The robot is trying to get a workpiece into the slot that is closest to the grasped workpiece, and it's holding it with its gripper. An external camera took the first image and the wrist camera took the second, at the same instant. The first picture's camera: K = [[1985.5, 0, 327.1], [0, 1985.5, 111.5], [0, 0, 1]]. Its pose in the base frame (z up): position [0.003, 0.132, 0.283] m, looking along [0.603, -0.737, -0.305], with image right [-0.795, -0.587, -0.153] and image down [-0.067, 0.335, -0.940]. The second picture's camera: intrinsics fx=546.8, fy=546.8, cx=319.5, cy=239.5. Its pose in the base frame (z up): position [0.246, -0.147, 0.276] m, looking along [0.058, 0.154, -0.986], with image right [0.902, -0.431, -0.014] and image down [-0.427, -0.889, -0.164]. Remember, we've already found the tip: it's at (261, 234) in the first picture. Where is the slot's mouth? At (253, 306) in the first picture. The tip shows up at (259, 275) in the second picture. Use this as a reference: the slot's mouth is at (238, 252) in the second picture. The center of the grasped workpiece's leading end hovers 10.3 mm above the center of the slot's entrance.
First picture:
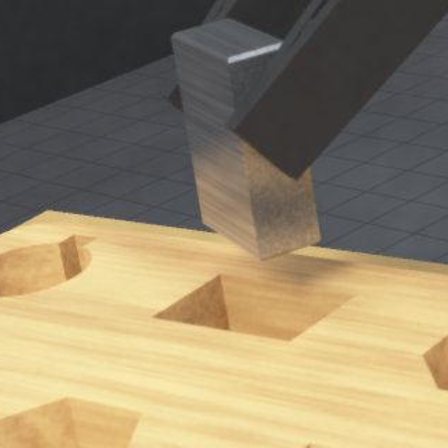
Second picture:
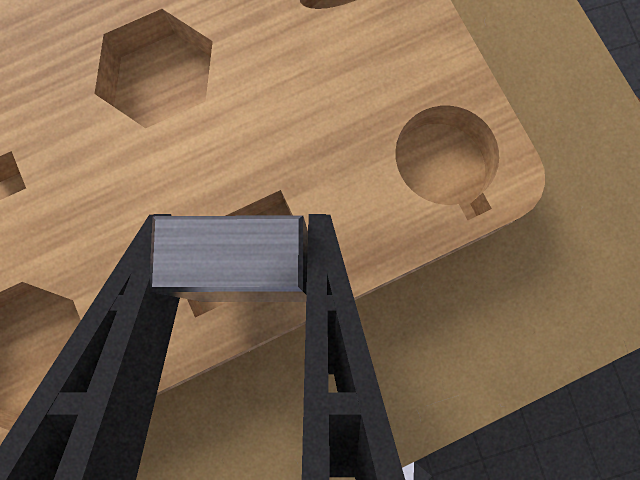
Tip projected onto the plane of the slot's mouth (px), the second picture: (264, 279)
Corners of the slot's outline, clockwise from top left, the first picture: (150, 317), (219, 274), (356, 295), (289, 341)
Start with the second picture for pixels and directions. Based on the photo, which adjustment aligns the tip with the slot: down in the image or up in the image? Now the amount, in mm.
6.8 mm up
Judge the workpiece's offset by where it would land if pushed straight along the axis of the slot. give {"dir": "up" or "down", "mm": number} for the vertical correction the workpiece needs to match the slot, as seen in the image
{"dir": "up", "mm": 6.8}
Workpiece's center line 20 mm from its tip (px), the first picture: (244, 135)
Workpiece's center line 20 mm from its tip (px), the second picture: (245, 265)
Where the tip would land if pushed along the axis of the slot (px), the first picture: (270, 285)
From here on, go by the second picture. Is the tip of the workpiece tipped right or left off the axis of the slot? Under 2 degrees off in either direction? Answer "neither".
neither
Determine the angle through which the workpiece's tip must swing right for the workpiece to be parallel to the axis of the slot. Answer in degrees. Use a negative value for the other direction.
-1
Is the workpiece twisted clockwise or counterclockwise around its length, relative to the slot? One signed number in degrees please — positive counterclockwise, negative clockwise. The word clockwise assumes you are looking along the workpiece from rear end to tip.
-26
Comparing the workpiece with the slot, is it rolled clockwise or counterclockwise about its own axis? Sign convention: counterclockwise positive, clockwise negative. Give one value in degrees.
-26
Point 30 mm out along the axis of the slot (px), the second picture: (214, 231)
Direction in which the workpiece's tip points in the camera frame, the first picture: [0.14, 0.94, 0.32]
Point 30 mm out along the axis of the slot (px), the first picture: (226, 155)
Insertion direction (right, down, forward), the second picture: [0.01, 0.16, 0.99]
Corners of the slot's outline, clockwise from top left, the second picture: (163, 244), (280, 189), (314, 260), (195, 317)
